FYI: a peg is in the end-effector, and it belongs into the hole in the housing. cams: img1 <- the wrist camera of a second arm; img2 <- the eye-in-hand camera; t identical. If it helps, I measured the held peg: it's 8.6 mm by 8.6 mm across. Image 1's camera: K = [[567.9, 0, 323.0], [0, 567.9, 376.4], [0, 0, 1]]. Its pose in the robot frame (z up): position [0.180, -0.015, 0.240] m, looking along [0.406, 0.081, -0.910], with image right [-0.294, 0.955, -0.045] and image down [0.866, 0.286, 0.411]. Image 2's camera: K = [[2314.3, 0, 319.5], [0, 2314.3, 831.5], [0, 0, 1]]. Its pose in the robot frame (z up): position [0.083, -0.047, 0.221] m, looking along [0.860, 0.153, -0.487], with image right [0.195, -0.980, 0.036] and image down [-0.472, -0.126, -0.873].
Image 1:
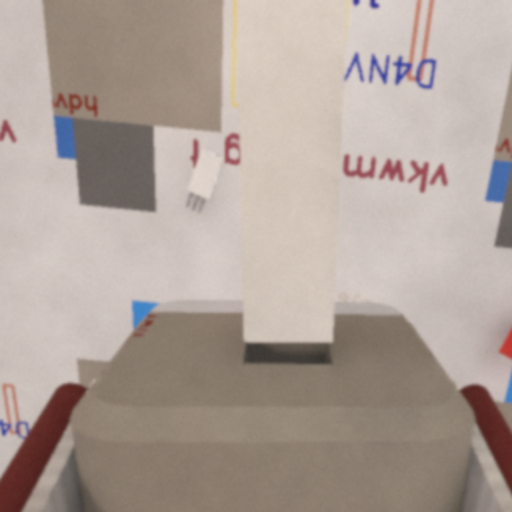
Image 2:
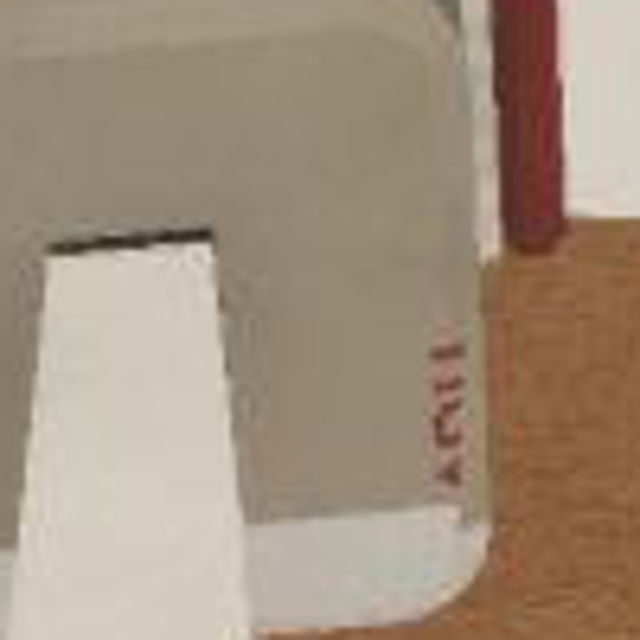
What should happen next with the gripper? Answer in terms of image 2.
It's lined up and straight, so slide it straight in.
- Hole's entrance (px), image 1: (287, 348)
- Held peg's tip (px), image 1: (287, 328)
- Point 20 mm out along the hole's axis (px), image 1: (289, 143)
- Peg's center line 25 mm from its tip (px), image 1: (290, 53)
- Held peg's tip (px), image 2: (140, 328)
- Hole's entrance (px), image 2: (140, 315)
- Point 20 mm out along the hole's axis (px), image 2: (140, 452)
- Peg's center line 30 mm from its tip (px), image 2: (141, 560)
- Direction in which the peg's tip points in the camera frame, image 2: [-0.07, -0.51, 0.86]
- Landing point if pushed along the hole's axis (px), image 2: (140, 315)
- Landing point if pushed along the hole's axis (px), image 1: (287, 348)
